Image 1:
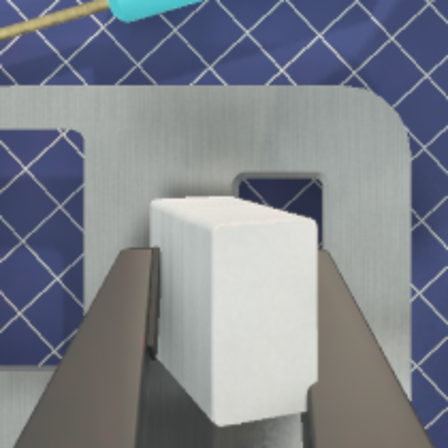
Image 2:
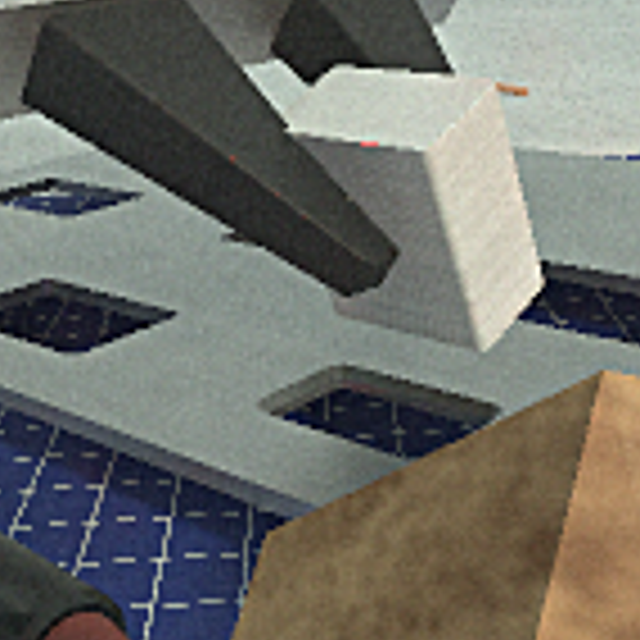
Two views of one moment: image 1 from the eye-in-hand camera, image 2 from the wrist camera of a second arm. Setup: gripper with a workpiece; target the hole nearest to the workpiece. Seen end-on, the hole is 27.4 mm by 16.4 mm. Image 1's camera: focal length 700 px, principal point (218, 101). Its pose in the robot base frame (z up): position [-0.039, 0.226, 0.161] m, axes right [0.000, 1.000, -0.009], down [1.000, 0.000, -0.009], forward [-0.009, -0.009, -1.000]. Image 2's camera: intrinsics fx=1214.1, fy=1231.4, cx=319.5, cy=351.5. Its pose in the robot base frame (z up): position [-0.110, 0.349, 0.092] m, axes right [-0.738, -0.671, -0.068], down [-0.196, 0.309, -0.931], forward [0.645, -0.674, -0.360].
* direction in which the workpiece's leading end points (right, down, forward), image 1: [-0.36, 0.02, 0.93]
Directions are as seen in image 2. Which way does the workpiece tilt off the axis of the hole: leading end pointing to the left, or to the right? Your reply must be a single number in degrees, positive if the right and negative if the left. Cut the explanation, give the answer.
12.9
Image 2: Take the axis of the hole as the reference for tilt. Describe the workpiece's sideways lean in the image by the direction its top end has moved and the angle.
Left, 12.9°
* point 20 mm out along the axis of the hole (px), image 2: (367, 262)
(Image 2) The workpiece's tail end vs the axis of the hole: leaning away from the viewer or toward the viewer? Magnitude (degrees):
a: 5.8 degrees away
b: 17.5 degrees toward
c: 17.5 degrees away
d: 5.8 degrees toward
b
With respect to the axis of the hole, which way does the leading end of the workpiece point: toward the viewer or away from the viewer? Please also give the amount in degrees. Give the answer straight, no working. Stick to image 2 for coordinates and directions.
away, 17.5 degrees
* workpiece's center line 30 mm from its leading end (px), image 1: (263, 317)
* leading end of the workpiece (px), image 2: (437, 299)
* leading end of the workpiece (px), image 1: (192, 272)
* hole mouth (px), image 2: (375, 407)
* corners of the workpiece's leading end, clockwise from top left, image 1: (149, 199), (233, 195), (233, 343), (149, 354)
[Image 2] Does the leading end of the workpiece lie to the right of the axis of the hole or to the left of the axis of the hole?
right
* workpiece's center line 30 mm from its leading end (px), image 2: (379, 112)
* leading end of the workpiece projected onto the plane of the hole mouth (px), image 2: (439, 364)
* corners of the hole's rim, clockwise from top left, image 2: (260, 405), (339, 366), (496, 410), (419, 456)
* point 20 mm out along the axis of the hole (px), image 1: (291, 275)
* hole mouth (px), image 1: (281, 250)
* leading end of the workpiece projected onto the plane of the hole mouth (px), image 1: (194, 260)
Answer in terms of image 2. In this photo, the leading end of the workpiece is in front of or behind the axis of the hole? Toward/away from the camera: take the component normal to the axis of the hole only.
behind
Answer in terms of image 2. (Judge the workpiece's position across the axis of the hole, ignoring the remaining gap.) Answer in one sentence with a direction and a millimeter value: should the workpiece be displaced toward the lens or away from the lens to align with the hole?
It should be displaced 14 mm toward the lens.
